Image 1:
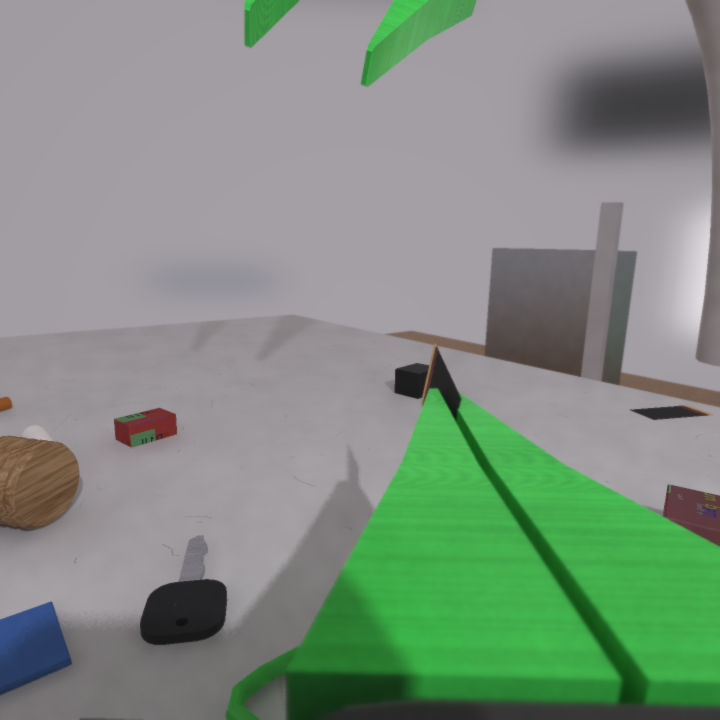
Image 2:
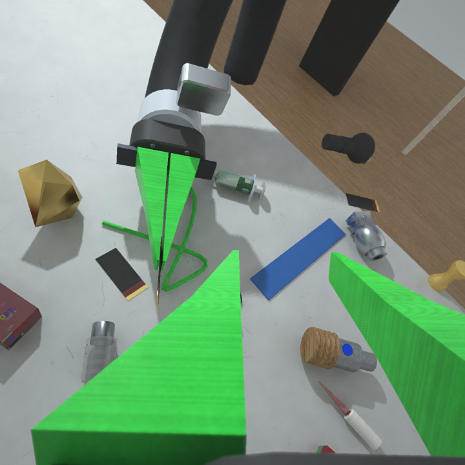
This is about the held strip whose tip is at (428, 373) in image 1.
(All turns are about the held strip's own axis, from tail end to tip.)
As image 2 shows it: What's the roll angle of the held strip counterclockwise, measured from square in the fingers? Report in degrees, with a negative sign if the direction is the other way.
8.7
